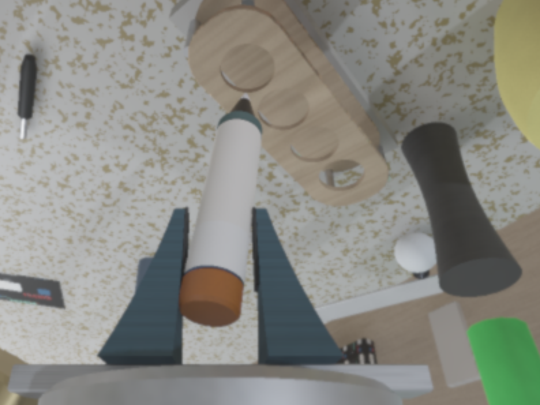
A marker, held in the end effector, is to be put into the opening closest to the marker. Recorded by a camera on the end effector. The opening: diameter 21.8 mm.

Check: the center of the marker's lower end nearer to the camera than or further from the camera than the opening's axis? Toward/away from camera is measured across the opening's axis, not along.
Further
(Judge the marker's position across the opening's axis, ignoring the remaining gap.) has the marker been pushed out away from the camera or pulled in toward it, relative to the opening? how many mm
pushed out away from the camera, 3.9 mm
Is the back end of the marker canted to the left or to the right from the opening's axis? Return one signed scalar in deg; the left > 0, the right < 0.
+4
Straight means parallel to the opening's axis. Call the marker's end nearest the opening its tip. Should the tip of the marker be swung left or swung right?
It should be swung left.
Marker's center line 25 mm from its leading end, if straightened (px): x=243, y=137
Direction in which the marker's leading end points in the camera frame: [0.14, -0.75, 0.65]
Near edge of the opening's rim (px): x=248, y=43
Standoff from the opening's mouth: 11.7 mm
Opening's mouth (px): x=247, y=69
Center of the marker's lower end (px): x=245, y=95
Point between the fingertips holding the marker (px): x=220, y=212
